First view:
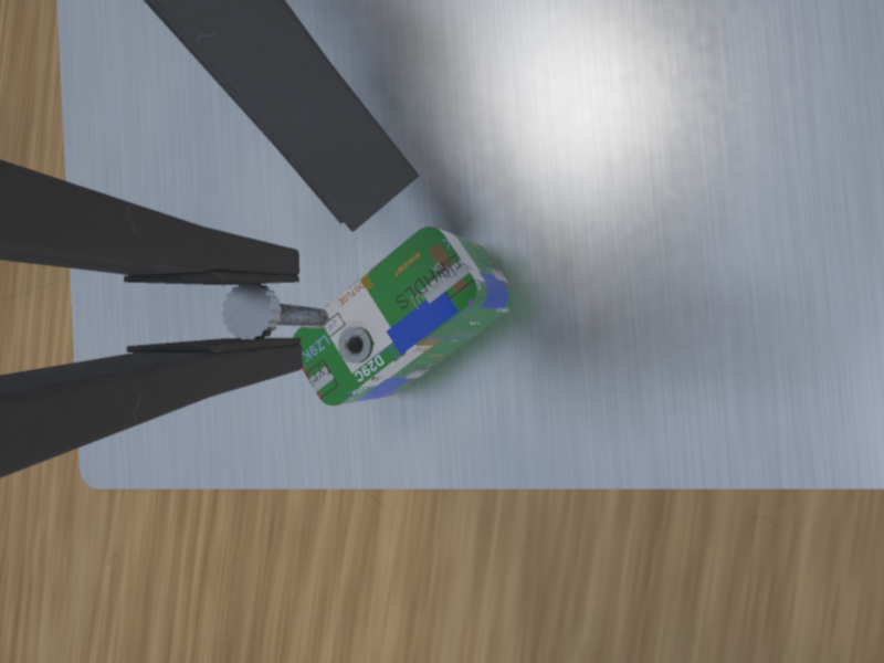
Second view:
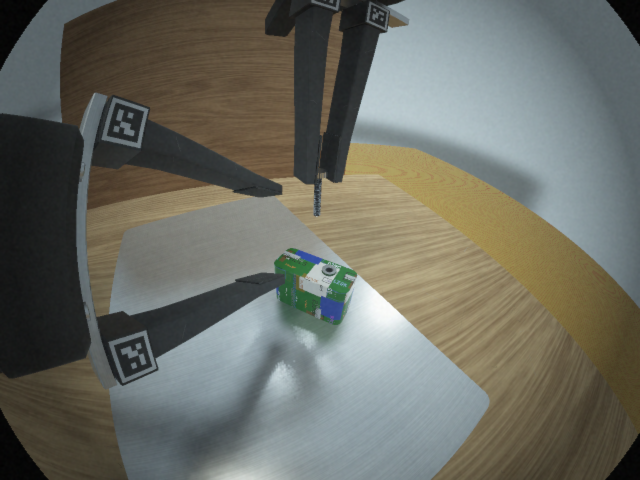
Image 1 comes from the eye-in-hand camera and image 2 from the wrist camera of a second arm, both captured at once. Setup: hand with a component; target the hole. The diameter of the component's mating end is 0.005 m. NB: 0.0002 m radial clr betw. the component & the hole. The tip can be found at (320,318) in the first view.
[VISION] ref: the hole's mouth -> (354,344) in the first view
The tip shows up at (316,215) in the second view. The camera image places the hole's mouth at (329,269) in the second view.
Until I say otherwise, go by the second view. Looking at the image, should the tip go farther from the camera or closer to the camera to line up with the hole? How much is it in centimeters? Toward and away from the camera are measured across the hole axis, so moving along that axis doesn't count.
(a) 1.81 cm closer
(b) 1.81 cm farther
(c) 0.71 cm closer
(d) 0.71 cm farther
c
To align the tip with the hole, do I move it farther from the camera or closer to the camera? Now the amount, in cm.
closer, 0.71 cm
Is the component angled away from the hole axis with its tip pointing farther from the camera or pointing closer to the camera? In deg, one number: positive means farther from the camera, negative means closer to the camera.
-2
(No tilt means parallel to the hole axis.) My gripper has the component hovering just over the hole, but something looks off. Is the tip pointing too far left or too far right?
Too far right.
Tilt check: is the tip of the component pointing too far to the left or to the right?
right
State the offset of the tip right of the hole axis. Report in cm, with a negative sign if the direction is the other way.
-1.28
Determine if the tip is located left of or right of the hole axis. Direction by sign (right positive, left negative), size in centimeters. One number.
-1.28
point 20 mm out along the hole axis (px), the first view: (319,345)
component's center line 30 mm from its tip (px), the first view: (249,311)
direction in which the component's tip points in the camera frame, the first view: [0.33, 0.04, 0.94]
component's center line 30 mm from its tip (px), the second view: (318,172)
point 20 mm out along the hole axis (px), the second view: (332,248)
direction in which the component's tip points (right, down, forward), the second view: [-0.05, 0.84, 0.54]
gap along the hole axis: 4.08 cm
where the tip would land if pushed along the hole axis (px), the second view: (313,261)
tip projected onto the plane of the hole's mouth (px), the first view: (392,321)
